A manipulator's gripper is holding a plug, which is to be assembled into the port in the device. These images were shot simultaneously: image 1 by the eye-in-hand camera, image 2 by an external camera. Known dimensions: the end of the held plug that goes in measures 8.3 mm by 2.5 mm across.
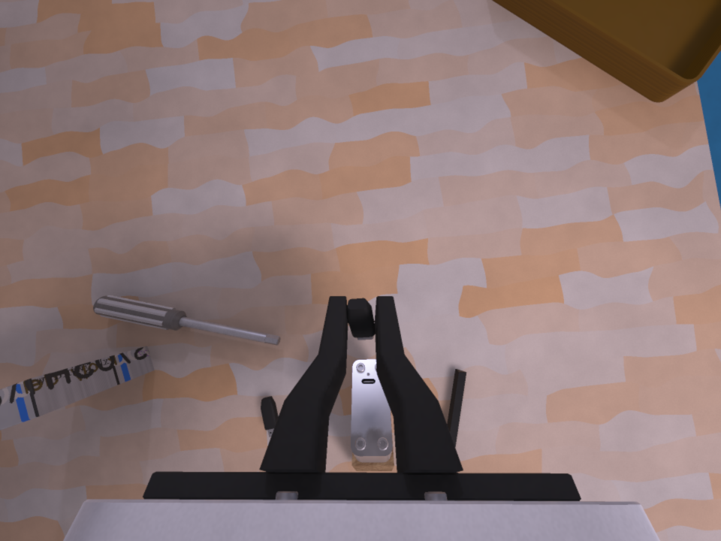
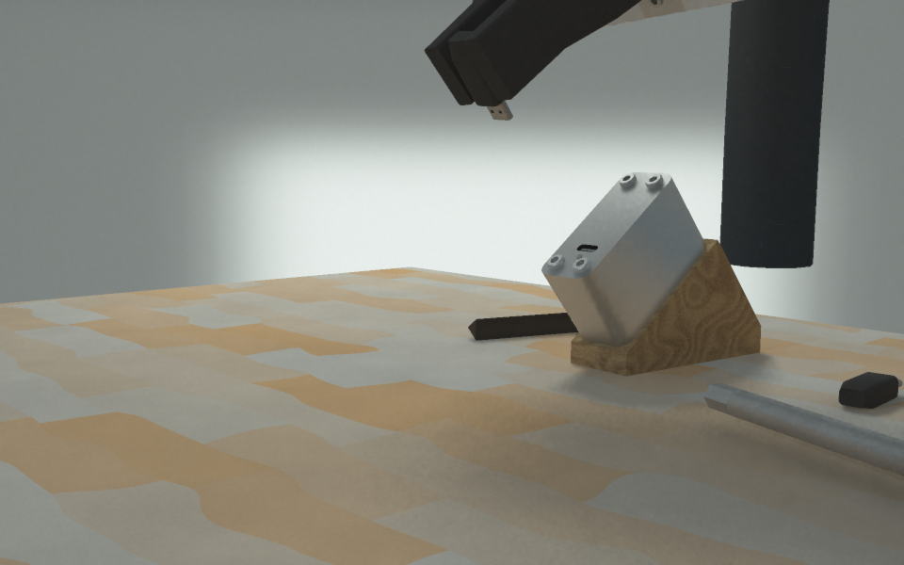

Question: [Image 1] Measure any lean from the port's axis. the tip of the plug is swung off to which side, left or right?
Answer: right
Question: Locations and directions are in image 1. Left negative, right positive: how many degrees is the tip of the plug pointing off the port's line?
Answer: 4.2°
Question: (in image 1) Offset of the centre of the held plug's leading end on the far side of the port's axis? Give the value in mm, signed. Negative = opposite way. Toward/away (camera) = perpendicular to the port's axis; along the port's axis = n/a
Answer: 2
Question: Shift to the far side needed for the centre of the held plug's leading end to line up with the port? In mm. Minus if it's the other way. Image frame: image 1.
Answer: -2
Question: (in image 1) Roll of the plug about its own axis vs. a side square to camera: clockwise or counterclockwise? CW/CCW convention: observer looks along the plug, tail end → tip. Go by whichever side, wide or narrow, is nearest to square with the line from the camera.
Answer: Clockwise
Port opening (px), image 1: (368,381)
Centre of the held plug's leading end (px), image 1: (365,337)
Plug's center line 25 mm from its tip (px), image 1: (358,309)
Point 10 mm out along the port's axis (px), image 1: (367,375)
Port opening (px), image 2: (587,248)
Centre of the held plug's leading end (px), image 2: (503,118)
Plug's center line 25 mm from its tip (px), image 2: (467,49)
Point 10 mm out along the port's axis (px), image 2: (574,225)
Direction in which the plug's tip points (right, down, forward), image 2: [0.45, 0.72, 0.53]
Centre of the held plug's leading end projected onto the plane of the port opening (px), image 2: (582,252)
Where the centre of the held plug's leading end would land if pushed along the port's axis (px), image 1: (368,377)
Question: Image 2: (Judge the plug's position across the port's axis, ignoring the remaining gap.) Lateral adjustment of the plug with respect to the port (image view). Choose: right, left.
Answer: Right
